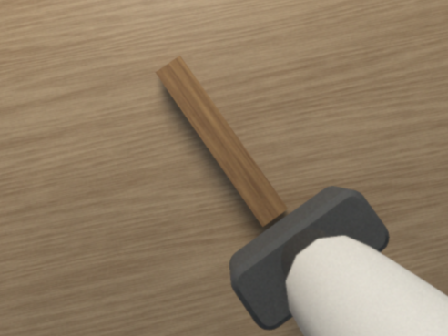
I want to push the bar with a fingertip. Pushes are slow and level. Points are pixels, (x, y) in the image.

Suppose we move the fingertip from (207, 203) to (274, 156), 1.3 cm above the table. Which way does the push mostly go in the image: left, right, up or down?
right

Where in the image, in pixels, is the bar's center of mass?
(220, 140)

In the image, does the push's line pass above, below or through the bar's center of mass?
Below it

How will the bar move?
It slides, and turns counterclockwise by about 30° (seen from above).
